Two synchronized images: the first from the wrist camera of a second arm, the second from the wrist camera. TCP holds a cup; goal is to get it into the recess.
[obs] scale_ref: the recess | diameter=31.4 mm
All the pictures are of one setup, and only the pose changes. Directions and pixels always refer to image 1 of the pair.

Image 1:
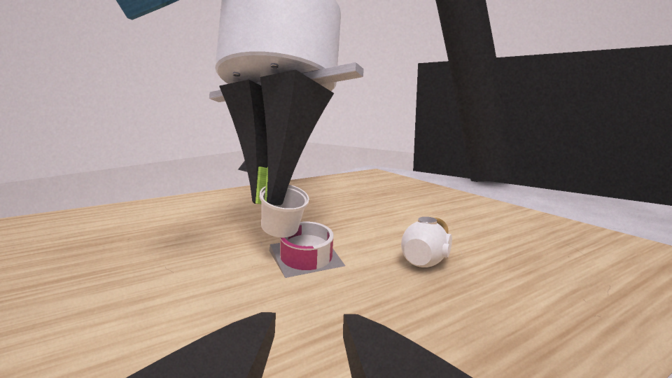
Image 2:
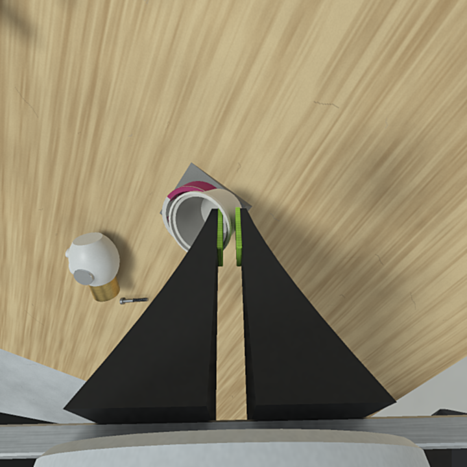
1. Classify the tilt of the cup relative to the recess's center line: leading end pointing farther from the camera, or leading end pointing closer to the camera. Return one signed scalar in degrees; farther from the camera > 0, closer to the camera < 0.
6
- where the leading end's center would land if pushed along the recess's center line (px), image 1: (279, 229)
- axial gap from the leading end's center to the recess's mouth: 2 mm

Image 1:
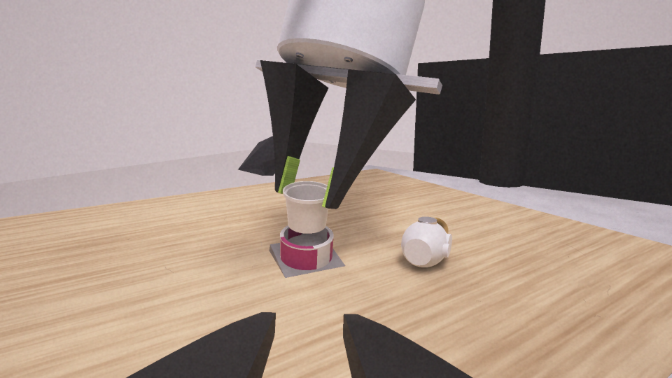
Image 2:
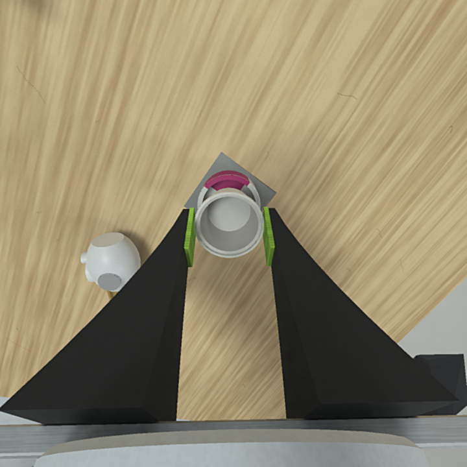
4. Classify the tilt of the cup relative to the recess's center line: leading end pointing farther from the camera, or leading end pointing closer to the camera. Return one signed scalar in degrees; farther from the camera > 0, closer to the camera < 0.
0
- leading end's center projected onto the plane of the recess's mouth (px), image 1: (306, 233)
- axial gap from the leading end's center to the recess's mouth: 8 mm

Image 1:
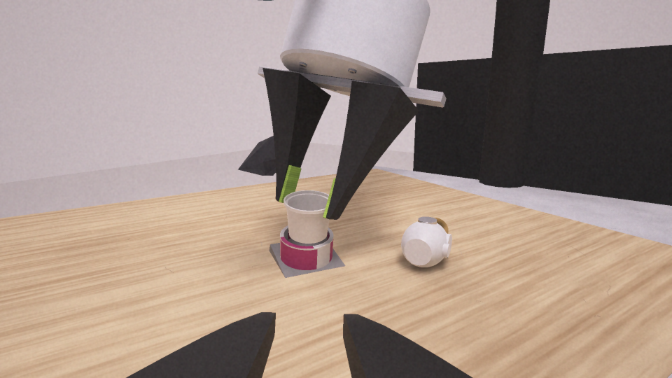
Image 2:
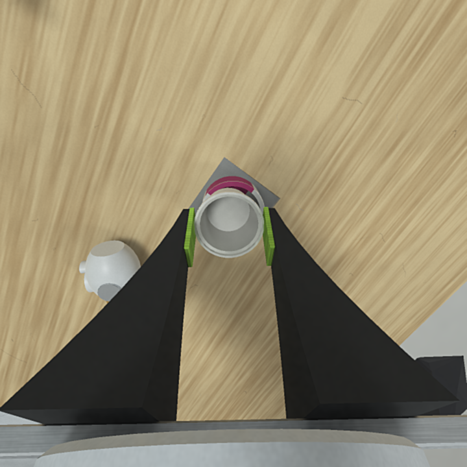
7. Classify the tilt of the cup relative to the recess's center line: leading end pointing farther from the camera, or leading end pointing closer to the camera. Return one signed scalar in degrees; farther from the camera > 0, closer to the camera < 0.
0
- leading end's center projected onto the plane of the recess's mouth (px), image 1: (308, 236)
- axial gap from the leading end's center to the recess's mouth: 2 mm

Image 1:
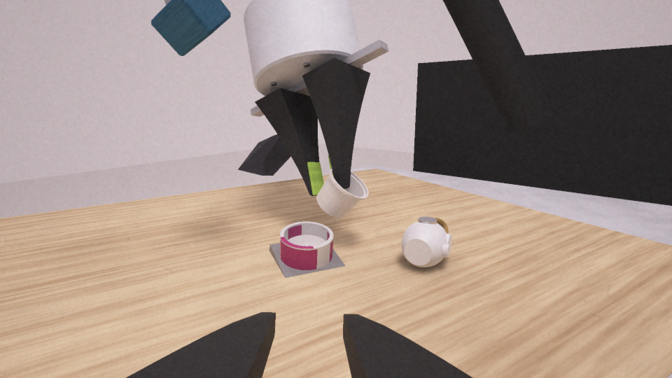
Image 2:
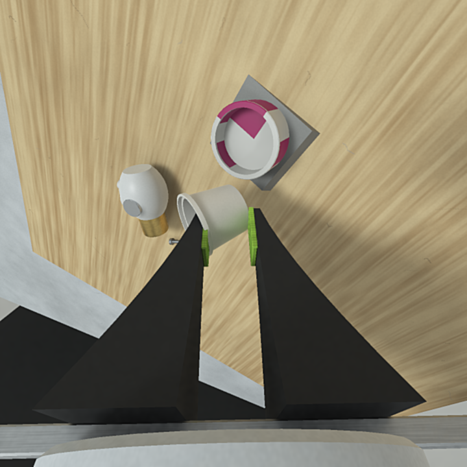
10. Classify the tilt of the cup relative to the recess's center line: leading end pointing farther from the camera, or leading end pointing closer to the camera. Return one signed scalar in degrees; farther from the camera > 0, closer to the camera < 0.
11
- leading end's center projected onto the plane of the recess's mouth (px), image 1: (330, 217)
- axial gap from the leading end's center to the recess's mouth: 10 mm
